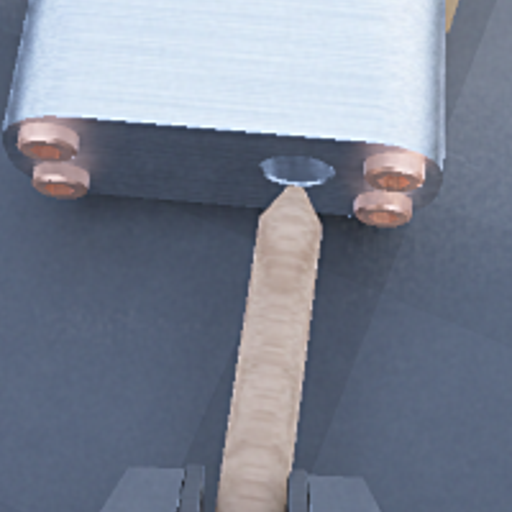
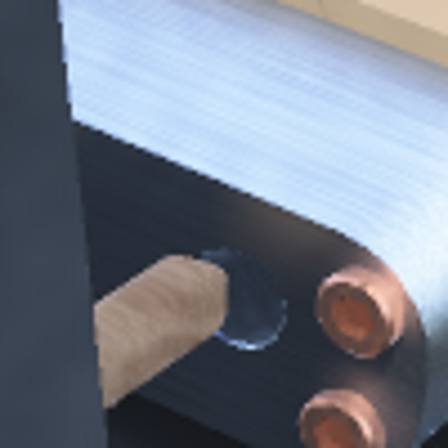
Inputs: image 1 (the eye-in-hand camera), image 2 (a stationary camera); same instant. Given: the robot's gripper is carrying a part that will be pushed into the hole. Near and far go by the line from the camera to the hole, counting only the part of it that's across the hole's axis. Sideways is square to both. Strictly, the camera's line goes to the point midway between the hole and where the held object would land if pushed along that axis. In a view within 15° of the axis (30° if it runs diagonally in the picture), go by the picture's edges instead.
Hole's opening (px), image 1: (296, 170)
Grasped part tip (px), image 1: (295, 188)
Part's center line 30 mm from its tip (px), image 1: (253, 492)
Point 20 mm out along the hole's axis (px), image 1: (282, 357)
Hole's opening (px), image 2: (236, 298)
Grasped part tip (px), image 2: (217, 276)
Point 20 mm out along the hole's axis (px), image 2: (92, 413)
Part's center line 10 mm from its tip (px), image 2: (138, 330)
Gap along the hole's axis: 3.5 mm
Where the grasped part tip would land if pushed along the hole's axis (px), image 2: (241, 257)
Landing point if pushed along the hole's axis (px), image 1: (297, 157)

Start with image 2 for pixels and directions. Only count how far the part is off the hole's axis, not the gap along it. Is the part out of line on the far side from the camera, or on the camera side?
On the camera side, 2.9 mm.

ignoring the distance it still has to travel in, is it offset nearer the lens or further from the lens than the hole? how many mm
nearer the lens, 2.9 mm

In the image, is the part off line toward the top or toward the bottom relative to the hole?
Toward the top

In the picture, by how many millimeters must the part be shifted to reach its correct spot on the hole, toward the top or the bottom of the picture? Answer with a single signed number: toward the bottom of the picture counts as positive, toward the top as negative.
+2.0 mm

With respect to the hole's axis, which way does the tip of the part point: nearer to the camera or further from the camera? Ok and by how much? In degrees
Nearer, 2 deg

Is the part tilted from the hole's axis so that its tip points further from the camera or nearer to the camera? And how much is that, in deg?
Nearer, 2 deg
